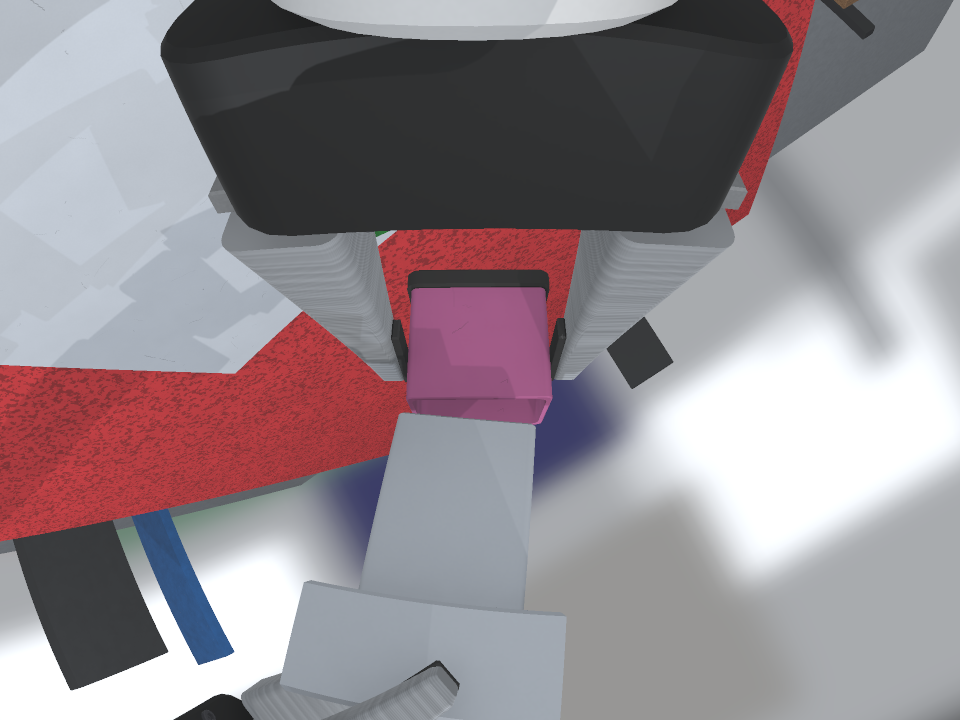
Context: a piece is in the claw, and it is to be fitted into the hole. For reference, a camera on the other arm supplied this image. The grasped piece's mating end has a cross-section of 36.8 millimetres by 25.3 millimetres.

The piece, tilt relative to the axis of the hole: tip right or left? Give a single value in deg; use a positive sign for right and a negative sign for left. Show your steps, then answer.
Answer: Tip at (467, 441)
50 mm back along its center line: (442, 614)
If it were straight, that would be at (468, 618)
The difference has a component of 23.5 px left
At about 3.95 px/mm, that's 23.5 / 3.95 = 5.9 mm
Its back end leans asin(5.9 / 50) = 7° that way, so its tip points right
So: 7

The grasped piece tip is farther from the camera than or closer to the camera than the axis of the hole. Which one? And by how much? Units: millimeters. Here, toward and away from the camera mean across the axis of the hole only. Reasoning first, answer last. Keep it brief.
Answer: Tip at (467, 441), hole at (479, 412)
Gap along the axis ≈ 12.2 mm
Pushed straight in, it lands at (467, 400)
Its miss has a component of 12.5 px closer to the camera
Scale that way ≈ 0.94 px/mm
Offset = 12.5 / 0.94 = 13.3 mm
So: closer, 13.3 mm

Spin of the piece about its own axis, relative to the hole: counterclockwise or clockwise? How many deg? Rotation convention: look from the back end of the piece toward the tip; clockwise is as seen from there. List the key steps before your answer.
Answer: Across its tip, its midline runs from (407, 435) to (529, 446)
Matched to the hole, that would run from (407, 434) to (529, 447)
So it's rolled about 1° counterclockwise
So: counterclockwise, 1 degree

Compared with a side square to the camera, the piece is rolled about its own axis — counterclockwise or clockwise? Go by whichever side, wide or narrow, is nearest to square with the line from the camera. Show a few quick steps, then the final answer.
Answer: Across its tip, its midline runs from (407, 435) to (529, 446)
Square to the camera, that would run from (407, 432) to (528, 449)
So it's rolled about 6° counterclockwise
So: counterclockwise

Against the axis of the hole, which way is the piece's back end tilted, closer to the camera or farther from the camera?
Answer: closer

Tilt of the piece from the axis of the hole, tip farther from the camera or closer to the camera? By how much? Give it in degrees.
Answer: farther, 19 degrees

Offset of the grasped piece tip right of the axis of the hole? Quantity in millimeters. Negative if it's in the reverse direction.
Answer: -3.5

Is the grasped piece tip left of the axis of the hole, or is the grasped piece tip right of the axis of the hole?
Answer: left
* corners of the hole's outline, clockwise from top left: (411, 399), (547, 398), (537, 423), (421, 424)
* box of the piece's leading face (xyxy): [402, 412, 532, 466]
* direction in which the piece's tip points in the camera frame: [0.11, -0.75, 0.65]
